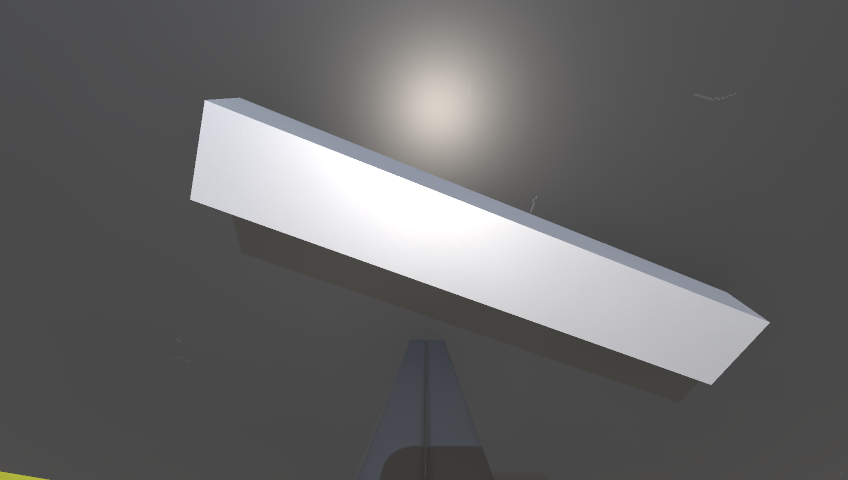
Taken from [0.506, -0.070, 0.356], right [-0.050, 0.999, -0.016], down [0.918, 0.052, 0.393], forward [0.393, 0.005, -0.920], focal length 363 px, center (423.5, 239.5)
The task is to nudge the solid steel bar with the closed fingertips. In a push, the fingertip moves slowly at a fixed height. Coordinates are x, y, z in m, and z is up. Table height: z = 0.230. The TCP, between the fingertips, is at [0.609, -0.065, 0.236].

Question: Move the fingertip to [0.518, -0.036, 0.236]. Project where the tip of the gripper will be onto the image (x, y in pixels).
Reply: [535, 129]

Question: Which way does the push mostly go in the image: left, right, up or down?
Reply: up

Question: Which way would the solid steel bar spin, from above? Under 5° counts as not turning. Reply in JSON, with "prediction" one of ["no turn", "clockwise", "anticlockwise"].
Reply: {"prediction": "clockwise"}
